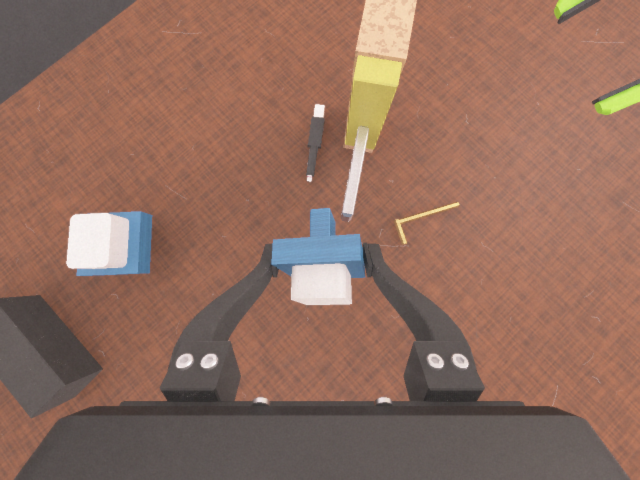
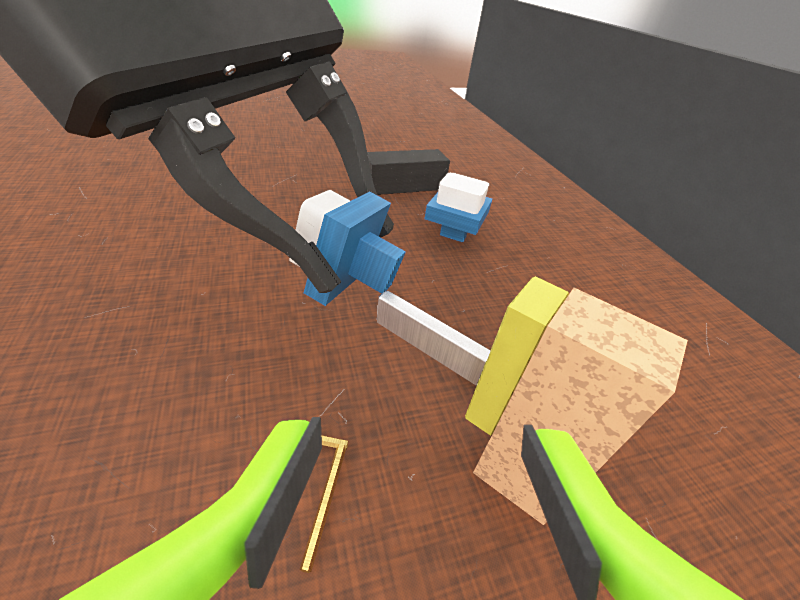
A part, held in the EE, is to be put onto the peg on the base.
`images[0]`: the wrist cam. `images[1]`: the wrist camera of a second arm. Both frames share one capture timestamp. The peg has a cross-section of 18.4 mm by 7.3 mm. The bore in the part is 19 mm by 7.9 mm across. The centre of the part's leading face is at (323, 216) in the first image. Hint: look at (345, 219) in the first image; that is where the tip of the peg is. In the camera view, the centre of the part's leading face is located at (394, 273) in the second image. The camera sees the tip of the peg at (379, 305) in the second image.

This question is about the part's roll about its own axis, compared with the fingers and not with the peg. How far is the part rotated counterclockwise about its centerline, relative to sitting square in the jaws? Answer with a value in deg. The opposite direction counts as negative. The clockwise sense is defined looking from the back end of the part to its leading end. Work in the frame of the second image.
+11
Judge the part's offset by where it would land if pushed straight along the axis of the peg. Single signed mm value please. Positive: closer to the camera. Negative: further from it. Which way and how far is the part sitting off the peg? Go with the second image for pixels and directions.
-2.0
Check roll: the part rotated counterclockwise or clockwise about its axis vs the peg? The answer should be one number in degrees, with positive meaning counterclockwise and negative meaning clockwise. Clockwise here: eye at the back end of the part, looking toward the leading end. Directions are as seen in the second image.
+11
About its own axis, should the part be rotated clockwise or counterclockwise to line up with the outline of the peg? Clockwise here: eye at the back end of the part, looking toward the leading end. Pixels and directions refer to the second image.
Clockwise
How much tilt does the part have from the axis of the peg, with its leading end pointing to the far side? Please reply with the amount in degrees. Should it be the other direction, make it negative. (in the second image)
+16
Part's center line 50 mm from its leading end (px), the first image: (323, 298)
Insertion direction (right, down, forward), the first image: [0.20, -0.97, 0.13]
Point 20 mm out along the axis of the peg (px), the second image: (350, 287)
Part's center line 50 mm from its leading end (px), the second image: (313, 227)
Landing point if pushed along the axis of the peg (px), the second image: (399, 275)
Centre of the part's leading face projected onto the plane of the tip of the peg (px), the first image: (324, 211)
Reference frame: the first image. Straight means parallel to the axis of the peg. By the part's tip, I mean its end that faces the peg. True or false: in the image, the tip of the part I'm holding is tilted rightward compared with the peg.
False
